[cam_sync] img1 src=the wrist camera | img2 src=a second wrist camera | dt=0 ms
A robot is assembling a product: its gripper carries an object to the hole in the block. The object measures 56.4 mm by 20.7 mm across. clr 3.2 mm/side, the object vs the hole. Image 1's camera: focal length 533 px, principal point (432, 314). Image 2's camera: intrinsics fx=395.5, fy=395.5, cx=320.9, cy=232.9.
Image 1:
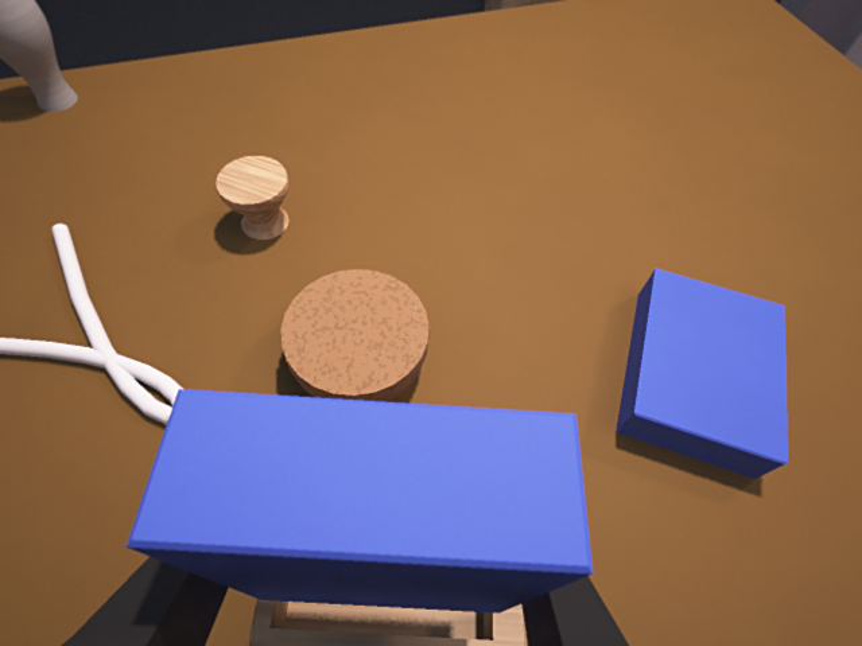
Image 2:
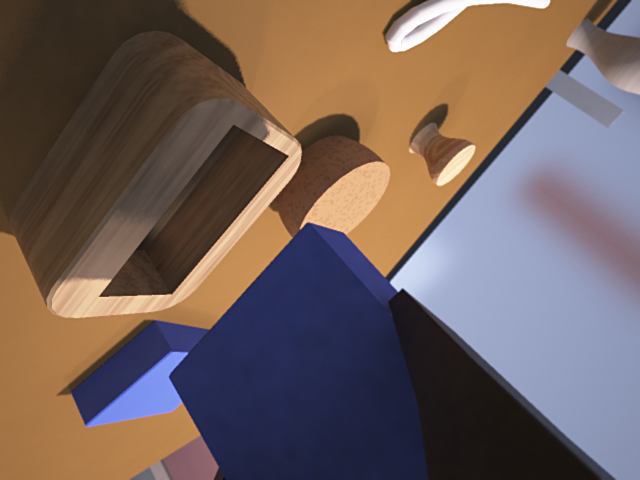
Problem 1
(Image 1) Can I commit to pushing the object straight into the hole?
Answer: Yes. It's lined up and straight, so slide it straight in.
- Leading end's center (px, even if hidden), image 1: (384, 559)
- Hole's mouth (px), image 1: (386, 580)
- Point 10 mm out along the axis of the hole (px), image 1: (385, 576)
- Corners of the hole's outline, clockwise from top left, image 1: (288, 525), (491, 537), (493, 640), (269, 628)
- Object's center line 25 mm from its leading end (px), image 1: (381, 541)
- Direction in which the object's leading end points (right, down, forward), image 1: [-0.05, 0.54, 0.84]
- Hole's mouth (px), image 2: (197, 223)
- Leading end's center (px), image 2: (256, 300)
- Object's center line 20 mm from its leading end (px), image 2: (300, 361)
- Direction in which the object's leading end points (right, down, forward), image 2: [-0.61, -0.69, 0.38]
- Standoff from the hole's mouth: 30.1 mm
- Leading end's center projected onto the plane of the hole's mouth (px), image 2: (201, 224)
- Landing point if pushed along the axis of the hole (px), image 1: (387, 574)
